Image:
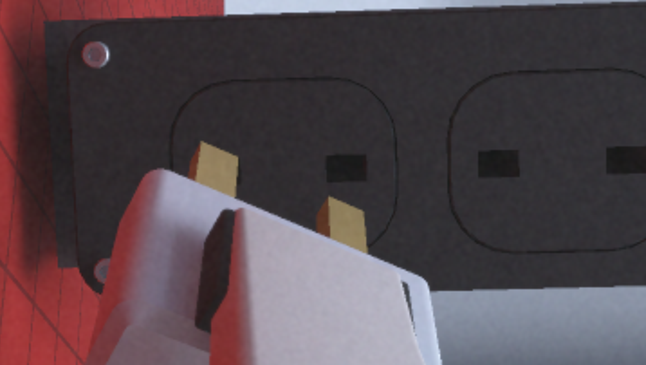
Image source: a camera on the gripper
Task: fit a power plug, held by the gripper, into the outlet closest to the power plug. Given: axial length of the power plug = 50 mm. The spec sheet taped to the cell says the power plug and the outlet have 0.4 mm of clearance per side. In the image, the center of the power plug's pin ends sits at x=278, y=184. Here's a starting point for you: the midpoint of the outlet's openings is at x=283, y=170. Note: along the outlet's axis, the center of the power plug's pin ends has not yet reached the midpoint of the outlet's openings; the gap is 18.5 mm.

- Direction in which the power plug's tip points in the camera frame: [0.00, -0.51, 0.86]
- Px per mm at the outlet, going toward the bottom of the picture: 5.7
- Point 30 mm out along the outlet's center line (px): x=276, y=198
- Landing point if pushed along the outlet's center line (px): x=282, y=168

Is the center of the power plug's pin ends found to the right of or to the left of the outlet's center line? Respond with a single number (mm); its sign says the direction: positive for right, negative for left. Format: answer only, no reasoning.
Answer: -0.2

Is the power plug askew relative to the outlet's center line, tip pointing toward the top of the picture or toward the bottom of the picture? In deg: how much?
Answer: Up, 24.0°

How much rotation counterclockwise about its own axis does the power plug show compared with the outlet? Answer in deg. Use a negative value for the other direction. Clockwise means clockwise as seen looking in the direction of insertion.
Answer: -29.1

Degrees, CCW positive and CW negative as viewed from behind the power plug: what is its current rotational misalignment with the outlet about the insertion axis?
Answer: -29.1°
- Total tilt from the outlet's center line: 24.0°
